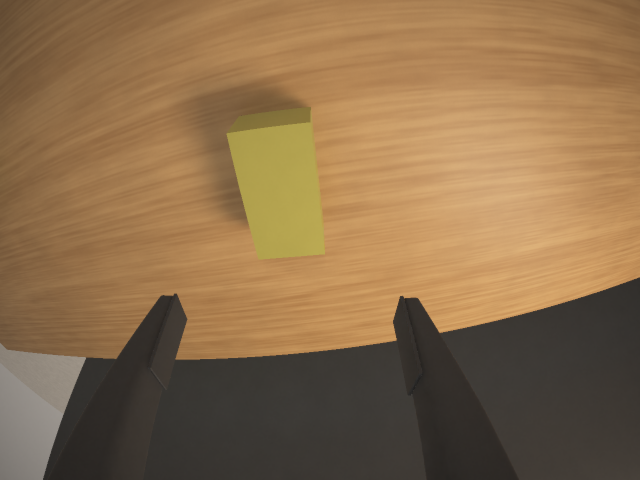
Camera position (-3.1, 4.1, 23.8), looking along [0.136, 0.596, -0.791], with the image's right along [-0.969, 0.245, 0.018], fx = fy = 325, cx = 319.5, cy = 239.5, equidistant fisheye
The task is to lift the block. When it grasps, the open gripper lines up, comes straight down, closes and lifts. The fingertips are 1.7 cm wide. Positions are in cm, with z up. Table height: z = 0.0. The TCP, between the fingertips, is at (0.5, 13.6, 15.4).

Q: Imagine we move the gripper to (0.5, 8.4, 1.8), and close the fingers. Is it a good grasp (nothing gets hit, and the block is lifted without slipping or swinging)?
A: No

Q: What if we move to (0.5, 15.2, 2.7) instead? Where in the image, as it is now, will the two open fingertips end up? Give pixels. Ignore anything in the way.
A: (244, 190) and (364, 190)

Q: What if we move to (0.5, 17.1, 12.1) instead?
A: (230, 302) and (390, 302)

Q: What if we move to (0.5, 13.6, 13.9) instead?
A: (191, 281) and (389, 283)

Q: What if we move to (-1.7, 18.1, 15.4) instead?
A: (268, 358) and (443, 352)

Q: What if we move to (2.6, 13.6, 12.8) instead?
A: (163, 272) and (342, 275)

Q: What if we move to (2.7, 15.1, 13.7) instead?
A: (171, 305) and (346, 309)

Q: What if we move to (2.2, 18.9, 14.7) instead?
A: (209, 361) and (369, 363)

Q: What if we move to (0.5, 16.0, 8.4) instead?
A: (234, 245) and (377, 245)
